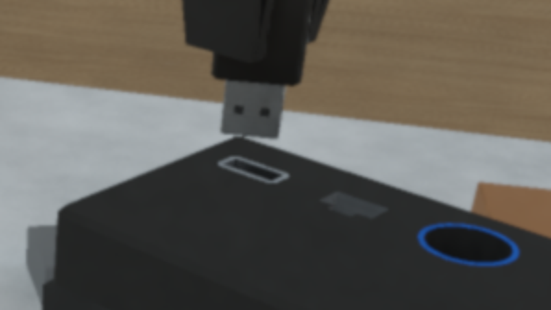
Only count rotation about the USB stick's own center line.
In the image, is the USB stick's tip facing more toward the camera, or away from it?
Away
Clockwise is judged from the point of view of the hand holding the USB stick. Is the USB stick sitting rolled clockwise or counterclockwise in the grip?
Counterclockwise
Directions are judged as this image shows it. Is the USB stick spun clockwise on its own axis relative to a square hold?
No
